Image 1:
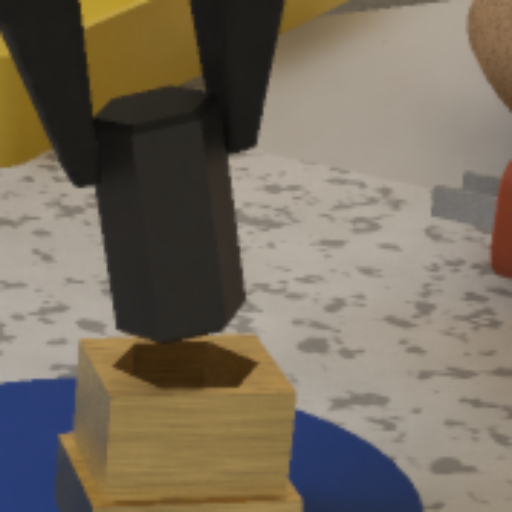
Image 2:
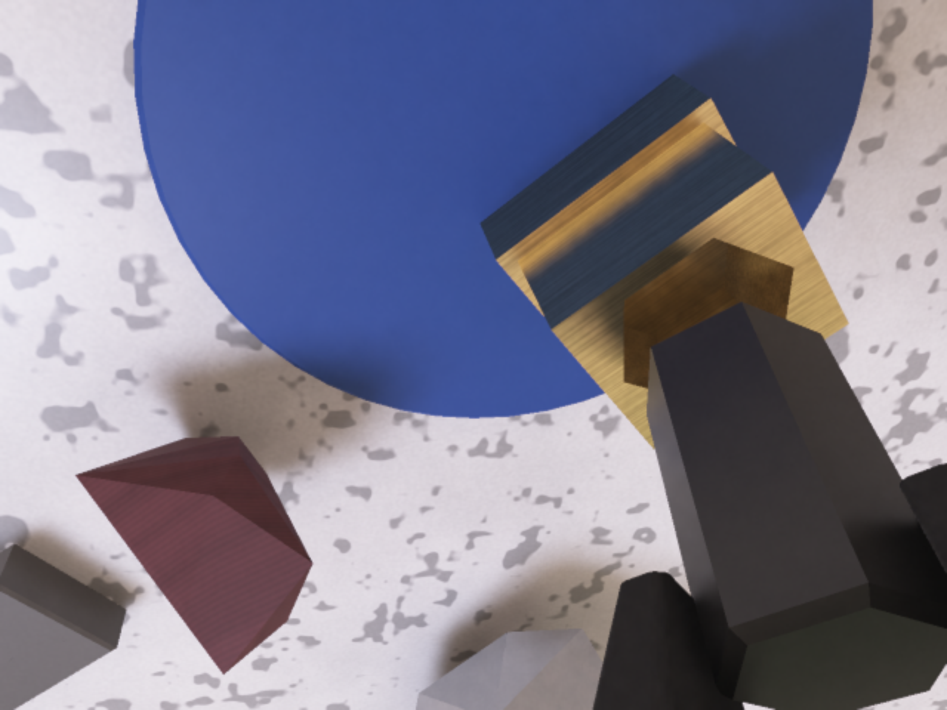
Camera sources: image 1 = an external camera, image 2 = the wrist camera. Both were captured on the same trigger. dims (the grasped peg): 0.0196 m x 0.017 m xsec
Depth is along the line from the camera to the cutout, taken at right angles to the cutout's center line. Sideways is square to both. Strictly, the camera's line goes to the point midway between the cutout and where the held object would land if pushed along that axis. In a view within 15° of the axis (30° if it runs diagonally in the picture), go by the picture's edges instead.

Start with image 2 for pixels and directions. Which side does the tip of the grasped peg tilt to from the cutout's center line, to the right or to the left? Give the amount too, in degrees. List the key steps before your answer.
Tip at (726, 368)
30 mm back along its center line: (827, 631)
If it were straight, that would be at (908, 599)
The difference has a component of 84.0 px to the left
At about 13.64 px/mm, that's 84.0 / 13.64 = 6.2 mm
Its tail end leans asin(6.2 / 30) = 12° that way, so its tip points to the right
So: Right, 12°
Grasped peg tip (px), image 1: (182, 321)
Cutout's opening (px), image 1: (185, 364)
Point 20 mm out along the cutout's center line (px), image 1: (196, 235)
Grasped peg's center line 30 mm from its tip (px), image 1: (154, 125)
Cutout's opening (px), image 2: (706, 326)
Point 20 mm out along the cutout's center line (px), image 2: (799, 440)
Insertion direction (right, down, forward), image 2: [-0.17, -0.56, 0.81]
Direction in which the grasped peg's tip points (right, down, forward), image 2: [0.00, -0.66, 0.76]
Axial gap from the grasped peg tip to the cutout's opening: 7.0 mm
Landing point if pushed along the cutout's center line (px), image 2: (699, 334)
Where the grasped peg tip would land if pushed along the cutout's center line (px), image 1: (178, 365)
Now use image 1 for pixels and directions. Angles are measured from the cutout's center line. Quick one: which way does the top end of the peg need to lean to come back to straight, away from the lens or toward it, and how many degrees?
Away from the lens, 2°
